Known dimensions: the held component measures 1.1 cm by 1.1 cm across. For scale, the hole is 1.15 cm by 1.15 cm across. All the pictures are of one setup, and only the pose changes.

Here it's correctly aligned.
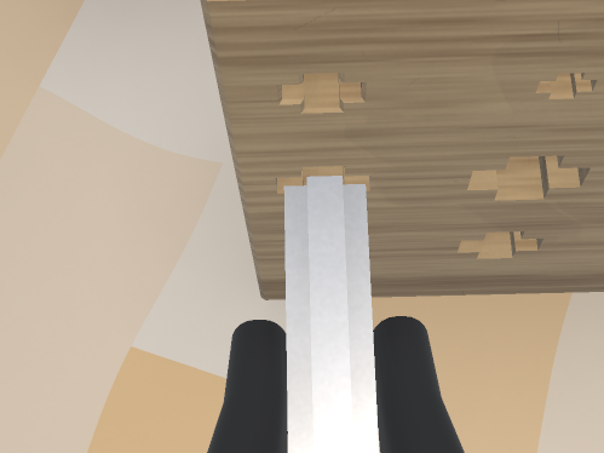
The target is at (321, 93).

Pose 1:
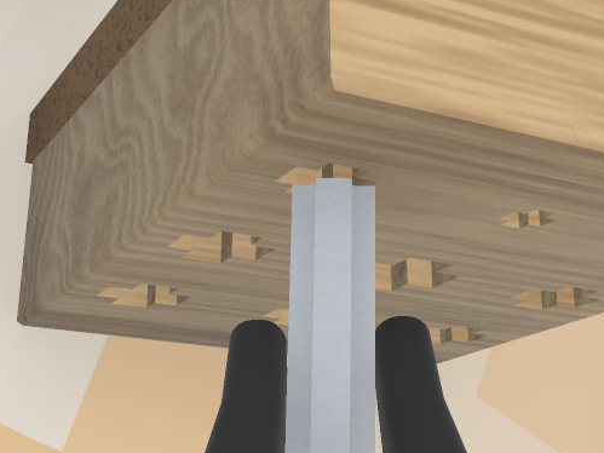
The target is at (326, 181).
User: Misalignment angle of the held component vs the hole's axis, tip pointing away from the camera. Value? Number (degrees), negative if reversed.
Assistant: -3
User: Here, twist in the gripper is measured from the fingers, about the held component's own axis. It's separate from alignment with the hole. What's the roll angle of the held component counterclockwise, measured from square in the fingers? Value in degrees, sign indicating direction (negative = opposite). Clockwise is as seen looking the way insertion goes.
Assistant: 0
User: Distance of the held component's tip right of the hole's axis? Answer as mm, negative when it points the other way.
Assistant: 1.0
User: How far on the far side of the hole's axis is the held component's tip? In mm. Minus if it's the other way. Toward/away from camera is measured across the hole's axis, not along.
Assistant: -1.7
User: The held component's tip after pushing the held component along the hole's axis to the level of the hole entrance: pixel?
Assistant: (333, 177)
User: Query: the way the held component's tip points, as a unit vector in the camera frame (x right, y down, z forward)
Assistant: [0.03, -0.93, 0.36]

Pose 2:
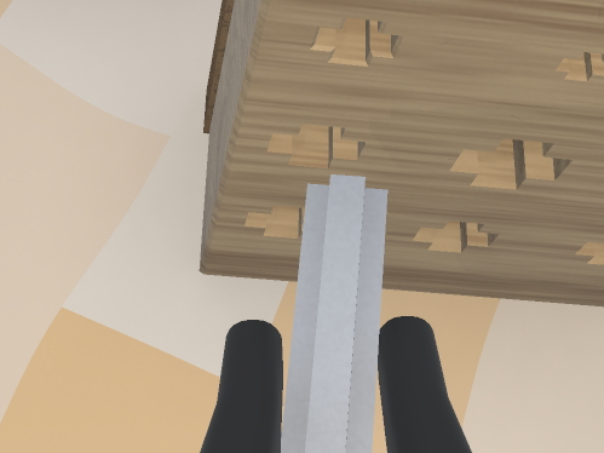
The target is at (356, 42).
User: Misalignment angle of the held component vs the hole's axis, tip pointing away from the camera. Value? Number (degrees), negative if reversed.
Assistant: 4
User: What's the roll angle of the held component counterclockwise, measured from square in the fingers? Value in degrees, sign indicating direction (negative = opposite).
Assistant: 0
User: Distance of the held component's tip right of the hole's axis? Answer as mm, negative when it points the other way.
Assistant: -1.2
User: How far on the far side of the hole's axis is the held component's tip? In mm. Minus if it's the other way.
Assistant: 4.1
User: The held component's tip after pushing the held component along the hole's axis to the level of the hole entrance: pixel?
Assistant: (348, 57)
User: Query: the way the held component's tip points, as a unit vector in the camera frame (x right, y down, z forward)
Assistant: [0.10, -0.84, 0.53]

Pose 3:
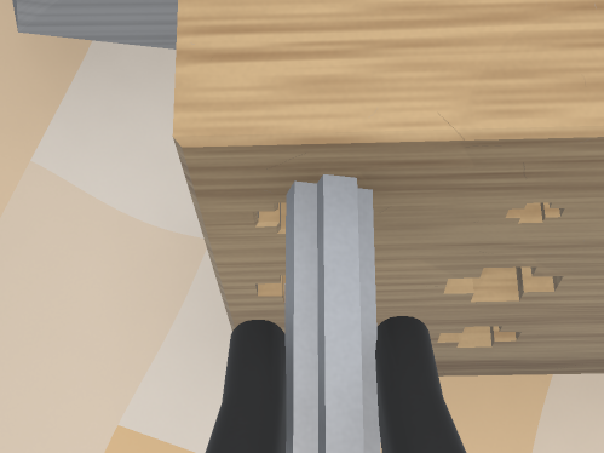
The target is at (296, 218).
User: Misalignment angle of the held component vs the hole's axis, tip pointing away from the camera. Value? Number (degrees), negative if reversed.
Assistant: 2
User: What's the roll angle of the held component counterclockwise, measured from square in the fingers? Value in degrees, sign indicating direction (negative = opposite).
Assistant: -16
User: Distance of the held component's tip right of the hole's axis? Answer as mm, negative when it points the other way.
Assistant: 4.7
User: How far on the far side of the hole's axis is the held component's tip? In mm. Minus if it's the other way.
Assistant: -10.8
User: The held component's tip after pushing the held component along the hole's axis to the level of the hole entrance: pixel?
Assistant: (329, 189)
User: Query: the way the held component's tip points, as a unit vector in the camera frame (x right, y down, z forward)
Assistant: [0.01, -0.88, 0.48]

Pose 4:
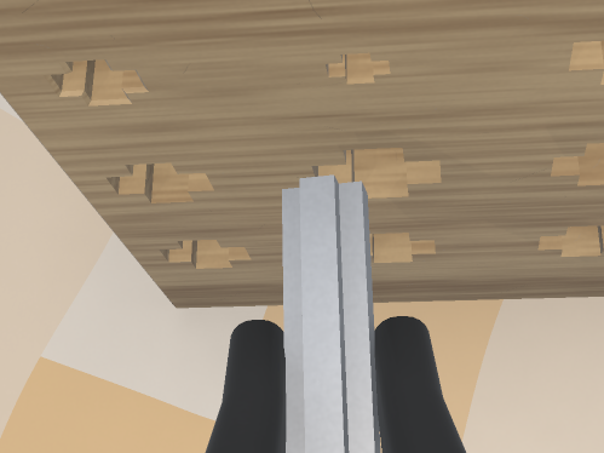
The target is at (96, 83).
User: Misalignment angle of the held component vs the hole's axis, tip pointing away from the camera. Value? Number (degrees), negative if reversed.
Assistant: 0
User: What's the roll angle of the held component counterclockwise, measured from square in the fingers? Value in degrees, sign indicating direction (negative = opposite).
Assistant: 11
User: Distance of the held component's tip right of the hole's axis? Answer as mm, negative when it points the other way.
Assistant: 31.3
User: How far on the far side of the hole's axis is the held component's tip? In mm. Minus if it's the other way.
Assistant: 8.4
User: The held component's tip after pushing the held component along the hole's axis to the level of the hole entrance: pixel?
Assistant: (324, 122)
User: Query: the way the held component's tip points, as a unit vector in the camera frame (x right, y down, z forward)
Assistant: [-0.01, -0.90, 0.44]

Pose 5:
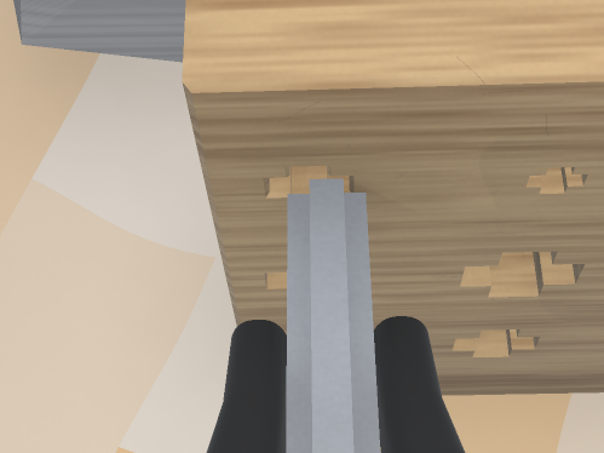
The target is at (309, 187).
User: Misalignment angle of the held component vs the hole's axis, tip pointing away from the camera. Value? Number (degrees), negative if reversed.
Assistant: 13
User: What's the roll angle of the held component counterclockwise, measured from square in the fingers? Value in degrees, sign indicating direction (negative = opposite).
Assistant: 0
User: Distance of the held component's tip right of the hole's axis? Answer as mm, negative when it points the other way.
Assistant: 2.5
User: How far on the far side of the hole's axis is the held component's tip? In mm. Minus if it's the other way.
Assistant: 2.6
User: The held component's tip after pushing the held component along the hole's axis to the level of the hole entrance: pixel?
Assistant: (326, 195)
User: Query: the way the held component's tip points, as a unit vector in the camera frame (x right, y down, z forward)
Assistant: [0.01, -0.72, 0.69]
